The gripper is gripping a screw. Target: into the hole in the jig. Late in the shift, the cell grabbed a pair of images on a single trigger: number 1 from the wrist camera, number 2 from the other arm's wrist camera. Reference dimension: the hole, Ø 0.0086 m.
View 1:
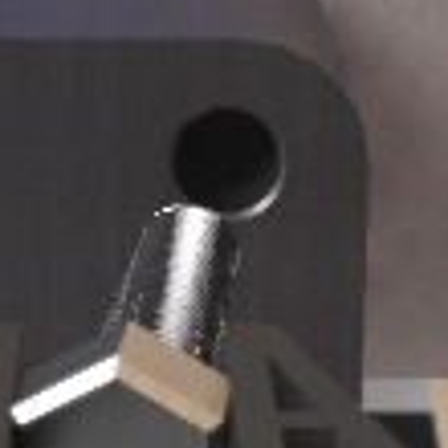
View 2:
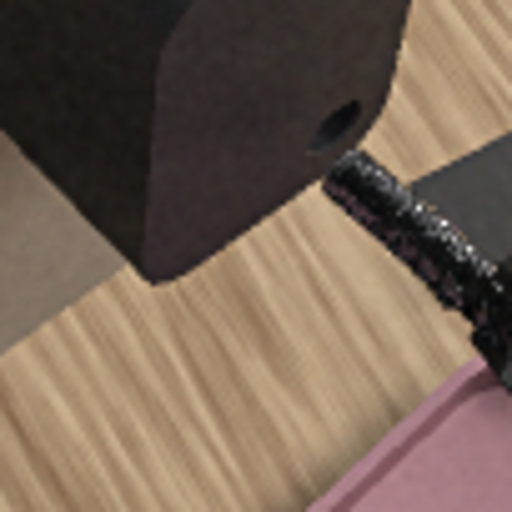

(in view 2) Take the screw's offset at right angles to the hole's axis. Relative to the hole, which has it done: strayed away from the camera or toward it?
toward
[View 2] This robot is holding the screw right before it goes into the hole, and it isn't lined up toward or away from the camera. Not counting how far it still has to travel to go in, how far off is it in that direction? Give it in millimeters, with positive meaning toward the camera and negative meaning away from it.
+5.0 mm
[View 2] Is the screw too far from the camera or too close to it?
Too close to the camera, by 5.0 mm.
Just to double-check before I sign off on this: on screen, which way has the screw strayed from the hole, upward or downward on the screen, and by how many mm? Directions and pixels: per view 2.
Downward, 3.2 mm
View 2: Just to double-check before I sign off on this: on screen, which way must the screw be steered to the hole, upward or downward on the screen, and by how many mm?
Upward, 3.2 mm
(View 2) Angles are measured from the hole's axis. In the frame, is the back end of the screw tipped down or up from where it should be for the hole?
up
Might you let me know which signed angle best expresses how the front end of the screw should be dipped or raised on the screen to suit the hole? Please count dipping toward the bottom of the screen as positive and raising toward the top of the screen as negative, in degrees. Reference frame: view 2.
-3°
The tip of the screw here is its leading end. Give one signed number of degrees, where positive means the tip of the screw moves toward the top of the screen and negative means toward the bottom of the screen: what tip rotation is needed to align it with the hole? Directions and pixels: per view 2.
3
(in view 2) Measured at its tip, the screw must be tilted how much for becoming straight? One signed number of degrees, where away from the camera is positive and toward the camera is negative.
-5°
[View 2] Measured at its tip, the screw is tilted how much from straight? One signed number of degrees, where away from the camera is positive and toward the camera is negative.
+5°
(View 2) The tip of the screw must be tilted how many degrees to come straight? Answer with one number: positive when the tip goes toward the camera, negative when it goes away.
+5°
